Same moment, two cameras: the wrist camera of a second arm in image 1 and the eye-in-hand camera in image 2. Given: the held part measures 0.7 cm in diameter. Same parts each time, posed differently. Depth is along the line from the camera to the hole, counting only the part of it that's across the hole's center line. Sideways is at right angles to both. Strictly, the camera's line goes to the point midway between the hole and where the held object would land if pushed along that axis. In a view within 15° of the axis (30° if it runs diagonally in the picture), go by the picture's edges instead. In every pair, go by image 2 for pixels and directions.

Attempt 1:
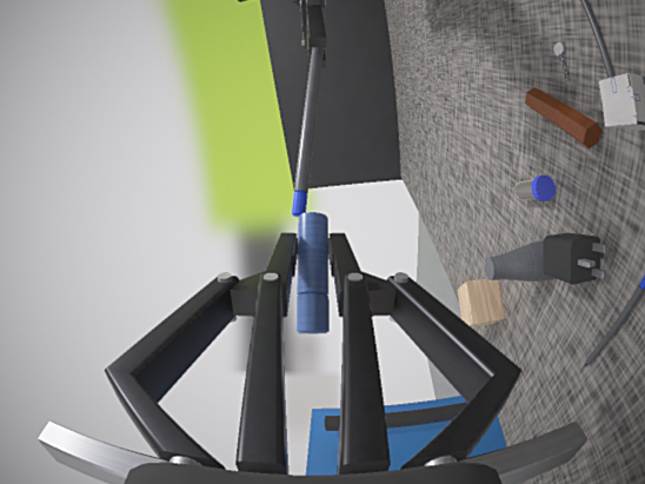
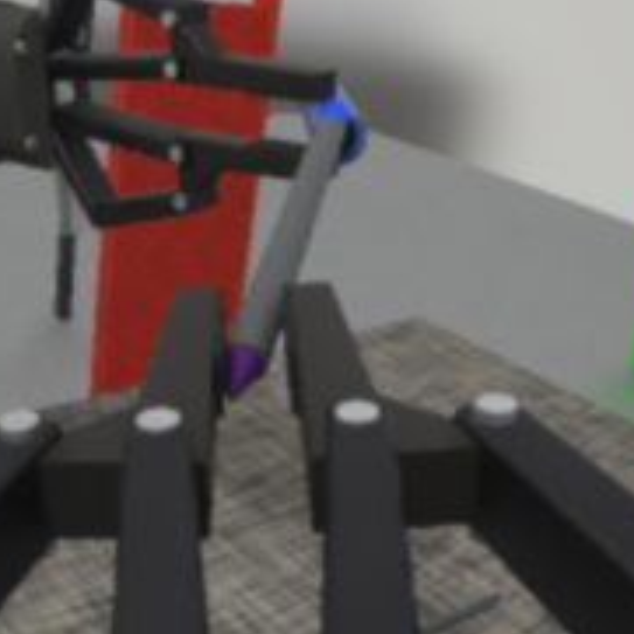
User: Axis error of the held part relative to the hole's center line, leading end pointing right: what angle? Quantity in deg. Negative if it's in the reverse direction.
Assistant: 12.0
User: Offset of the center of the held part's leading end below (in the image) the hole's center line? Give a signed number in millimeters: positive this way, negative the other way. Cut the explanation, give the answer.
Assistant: -7.1
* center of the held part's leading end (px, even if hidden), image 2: (336, 112)
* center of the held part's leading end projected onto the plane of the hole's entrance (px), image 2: (335, 111)
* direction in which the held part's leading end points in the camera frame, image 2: [0.22, -0.44, 0.87]
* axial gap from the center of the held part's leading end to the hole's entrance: 0.7 mm

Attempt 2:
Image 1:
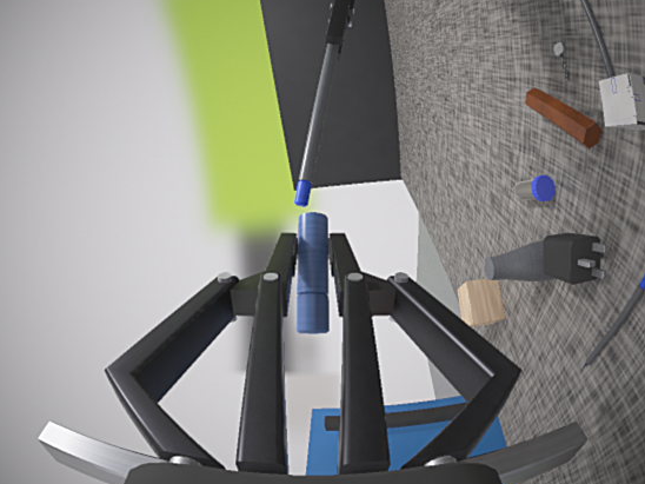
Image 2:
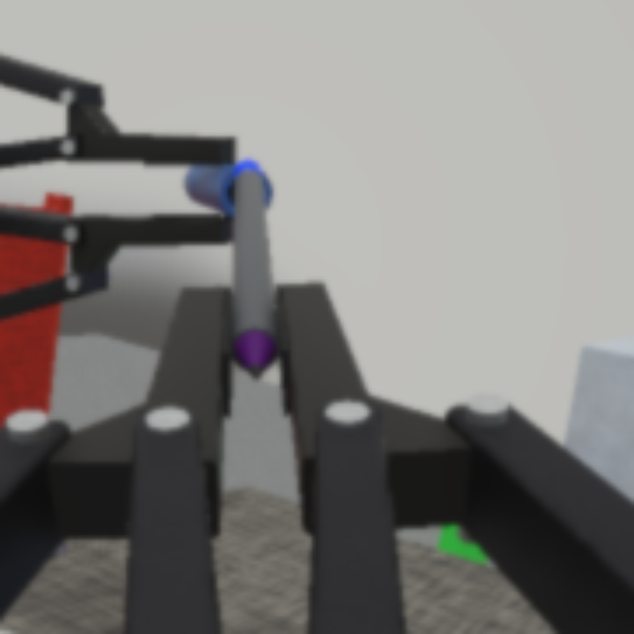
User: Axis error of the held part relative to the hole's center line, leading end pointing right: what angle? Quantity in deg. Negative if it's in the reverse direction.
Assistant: 13.5
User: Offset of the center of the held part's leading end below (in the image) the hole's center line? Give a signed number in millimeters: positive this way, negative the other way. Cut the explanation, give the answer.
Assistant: -6.1
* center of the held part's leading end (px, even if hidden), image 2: (248, 171)
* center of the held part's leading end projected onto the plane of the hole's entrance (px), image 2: (242, 170)
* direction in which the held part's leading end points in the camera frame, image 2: [0.01, -0.30, 0.96]
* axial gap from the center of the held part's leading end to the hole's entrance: 6.4 mm

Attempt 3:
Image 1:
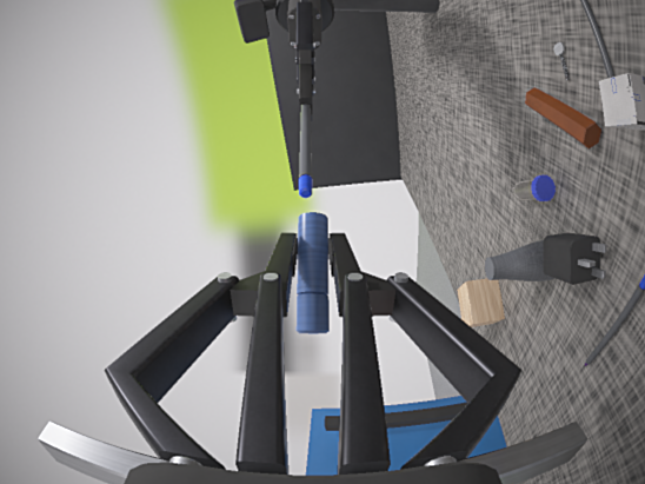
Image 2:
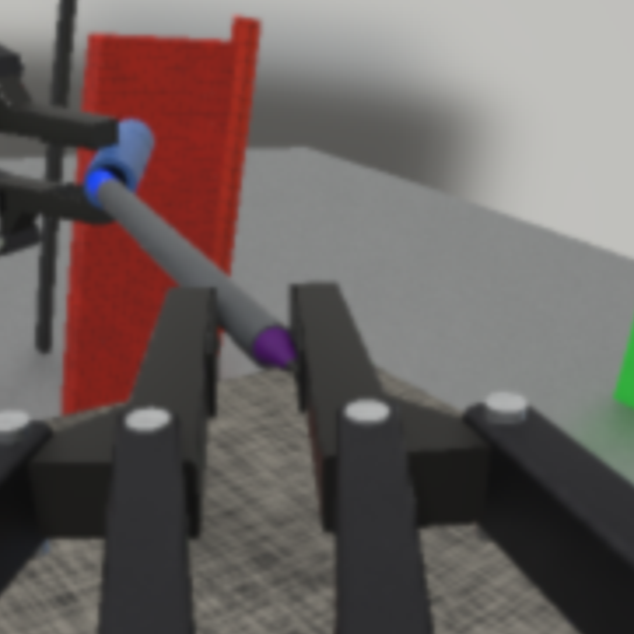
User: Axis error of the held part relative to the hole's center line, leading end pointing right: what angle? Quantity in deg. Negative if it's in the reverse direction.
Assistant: -16.7
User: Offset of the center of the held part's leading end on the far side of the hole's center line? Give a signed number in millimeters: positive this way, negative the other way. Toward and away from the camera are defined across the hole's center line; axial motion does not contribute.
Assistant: -2.9
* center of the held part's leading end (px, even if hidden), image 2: (99, 183)
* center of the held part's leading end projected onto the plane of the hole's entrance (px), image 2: (106, 170)
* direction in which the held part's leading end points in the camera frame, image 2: [-0.34, -0.27, 0.90]
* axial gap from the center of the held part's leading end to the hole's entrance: 13.0 mm

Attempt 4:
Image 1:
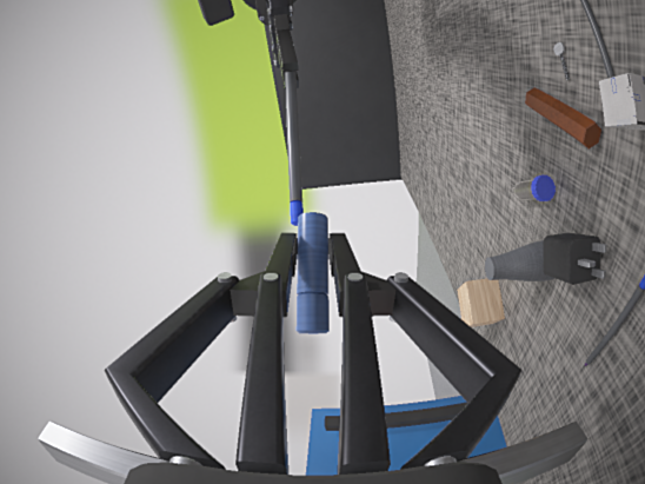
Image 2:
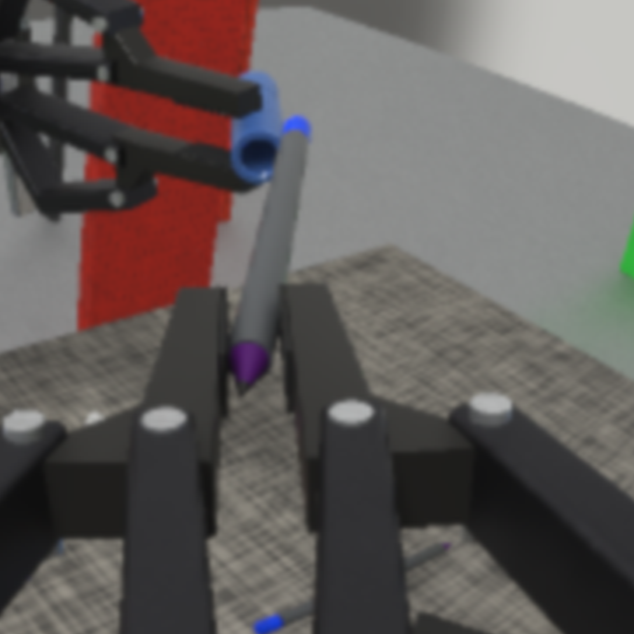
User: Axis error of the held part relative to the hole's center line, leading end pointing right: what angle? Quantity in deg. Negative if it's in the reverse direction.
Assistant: 6.6
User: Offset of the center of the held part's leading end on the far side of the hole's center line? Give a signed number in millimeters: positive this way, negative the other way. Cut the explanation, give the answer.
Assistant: -7.2
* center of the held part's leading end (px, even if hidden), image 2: (297, 128)
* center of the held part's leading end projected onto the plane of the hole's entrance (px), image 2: (297, 127)
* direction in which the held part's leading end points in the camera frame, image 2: [0.13, -0.40, 0.91]
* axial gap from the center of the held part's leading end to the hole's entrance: 0.8 mm
